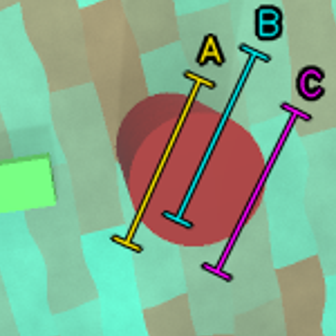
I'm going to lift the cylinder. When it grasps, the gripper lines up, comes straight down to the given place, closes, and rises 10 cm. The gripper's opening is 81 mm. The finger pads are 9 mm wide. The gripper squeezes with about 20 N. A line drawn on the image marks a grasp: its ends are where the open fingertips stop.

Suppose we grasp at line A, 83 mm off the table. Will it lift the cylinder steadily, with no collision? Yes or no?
Yes
